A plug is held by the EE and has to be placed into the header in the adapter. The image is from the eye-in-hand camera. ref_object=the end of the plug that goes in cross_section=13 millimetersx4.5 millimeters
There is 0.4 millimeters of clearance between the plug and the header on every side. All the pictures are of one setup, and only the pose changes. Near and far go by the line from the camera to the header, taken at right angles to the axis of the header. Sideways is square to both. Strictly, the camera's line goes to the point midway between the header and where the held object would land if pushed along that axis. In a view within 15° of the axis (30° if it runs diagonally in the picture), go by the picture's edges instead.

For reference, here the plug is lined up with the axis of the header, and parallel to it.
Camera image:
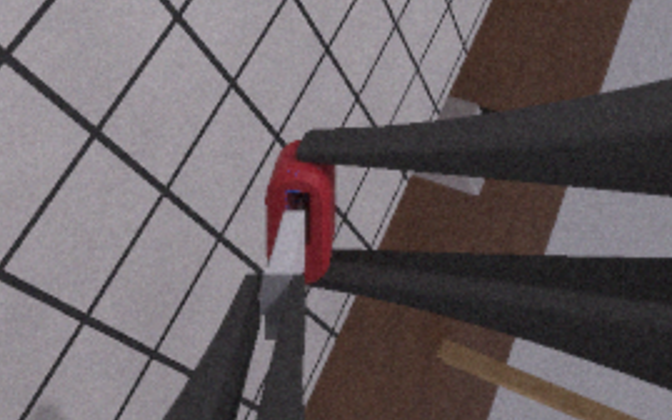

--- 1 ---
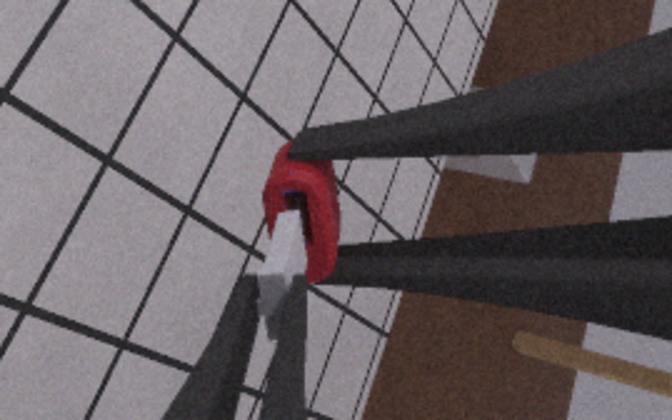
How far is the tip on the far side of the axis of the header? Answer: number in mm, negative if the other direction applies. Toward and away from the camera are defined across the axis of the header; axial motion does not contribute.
0.3

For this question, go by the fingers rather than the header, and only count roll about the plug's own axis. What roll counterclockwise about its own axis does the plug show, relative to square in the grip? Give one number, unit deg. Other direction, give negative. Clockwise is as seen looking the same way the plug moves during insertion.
8

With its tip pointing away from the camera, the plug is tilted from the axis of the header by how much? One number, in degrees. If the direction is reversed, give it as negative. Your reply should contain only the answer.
0

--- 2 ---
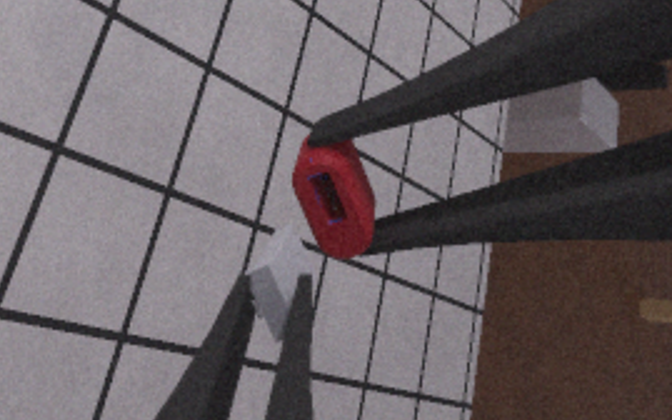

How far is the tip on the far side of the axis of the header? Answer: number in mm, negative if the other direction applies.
1.2

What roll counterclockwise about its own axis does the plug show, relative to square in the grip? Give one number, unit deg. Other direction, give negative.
26

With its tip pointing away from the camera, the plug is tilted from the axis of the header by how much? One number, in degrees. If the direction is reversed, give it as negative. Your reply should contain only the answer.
11

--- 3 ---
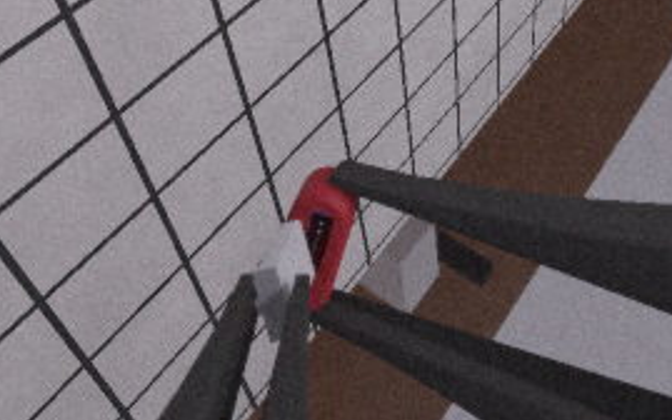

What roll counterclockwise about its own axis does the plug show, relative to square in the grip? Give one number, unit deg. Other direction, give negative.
15

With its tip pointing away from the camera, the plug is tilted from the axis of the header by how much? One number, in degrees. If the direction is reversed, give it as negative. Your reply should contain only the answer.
1

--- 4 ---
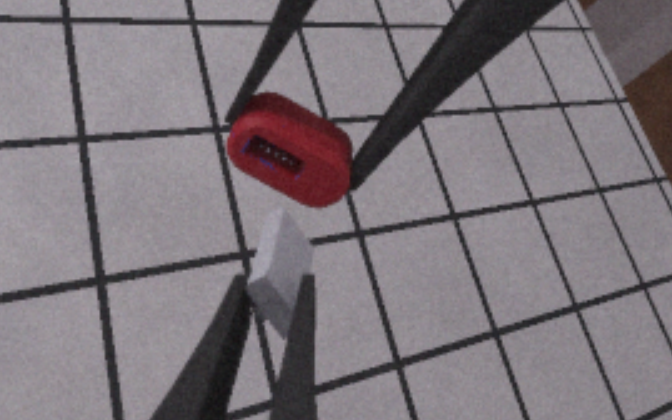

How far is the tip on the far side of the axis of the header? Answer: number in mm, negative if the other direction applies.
11.5

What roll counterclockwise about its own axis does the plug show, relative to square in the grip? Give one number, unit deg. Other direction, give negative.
30

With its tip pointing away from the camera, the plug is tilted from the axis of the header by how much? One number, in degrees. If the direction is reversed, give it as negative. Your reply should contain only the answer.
-6

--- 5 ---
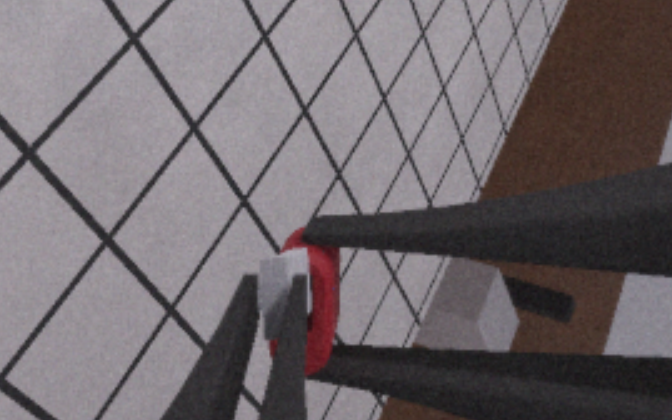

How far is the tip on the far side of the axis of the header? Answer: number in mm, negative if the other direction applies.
-9.4

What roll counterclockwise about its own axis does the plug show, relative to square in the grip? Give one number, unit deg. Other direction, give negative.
7

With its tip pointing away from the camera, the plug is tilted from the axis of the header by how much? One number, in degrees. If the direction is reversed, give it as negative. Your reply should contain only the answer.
15

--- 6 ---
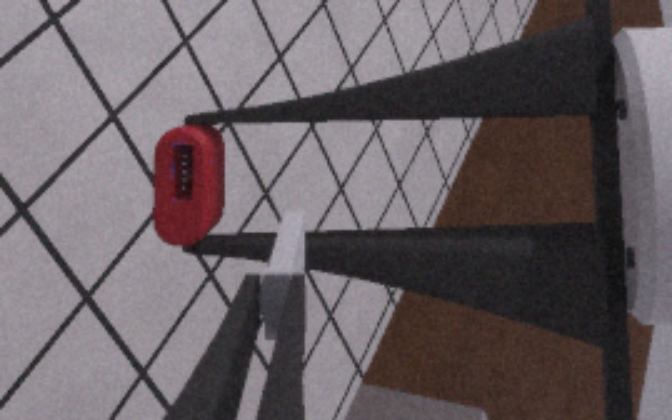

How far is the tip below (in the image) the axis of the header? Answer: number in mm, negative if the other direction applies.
9.7

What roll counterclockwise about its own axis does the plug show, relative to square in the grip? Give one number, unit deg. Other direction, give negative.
0

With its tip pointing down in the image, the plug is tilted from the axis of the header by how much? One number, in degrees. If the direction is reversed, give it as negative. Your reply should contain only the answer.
-22
